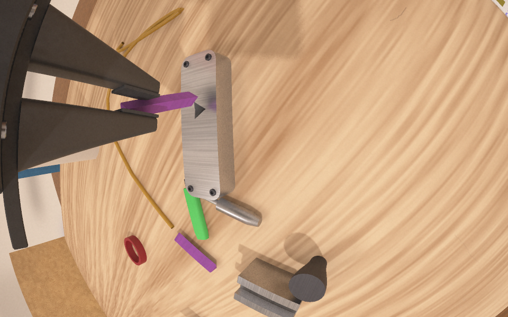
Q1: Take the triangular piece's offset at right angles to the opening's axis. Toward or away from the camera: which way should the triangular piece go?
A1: Away from the camera
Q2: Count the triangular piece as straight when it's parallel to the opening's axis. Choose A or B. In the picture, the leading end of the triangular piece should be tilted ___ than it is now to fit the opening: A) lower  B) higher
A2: A
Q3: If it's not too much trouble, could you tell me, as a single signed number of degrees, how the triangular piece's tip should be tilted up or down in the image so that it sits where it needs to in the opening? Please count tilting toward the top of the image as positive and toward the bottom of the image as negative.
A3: -12°
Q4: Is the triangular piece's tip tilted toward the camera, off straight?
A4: Yes.
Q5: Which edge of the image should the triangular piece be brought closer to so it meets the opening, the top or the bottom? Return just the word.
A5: bottom
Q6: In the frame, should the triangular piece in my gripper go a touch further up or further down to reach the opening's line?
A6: down
